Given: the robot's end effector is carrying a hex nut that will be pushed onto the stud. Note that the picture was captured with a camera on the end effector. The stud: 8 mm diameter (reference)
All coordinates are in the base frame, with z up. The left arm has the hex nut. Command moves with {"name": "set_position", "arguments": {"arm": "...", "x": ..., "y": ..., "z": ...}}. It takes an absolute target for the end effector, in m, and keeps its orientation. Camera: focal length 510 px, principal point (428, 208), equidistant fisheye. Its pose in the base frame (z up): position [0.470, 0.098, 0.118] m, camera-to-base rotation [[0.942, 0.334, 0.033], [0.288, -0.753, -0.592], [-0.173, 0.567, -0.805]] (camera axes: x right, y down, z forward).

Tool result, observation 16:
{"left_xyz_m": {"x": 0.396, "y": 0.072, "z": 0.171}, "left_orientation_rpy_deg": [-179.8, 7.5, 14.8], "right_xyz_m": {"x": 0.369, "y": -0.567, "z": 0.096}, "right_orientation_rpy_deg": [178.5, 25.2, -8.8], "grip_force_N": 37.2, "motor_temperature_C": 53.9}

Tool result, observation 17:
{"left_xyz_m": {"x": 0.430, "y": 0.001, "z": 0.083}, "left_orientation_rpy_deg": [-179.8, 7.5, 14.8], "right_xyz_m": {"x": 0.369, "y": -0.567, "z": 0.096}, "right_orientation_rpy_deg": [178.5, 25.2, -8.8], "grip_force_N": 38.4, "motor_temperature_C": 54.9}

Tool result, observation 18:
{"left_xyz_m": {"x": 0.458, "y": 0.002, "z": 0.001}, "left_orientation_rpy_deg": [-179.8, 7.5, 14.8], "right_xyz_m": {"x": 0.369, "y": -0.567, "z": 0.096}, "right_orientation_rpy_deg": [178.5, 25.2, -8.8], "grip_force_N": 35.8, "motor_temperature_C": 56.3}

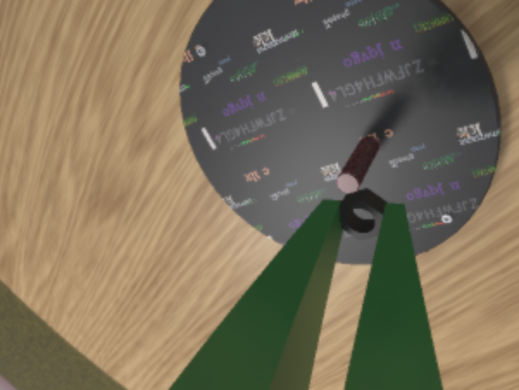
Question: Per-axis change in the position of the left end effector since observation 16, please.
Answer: {"x": 0.062, "y": -0.070, "z": -0.170}

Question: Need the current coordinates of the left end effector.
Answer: {"x": 0.458, "y": 0.002, "z": 0.001}
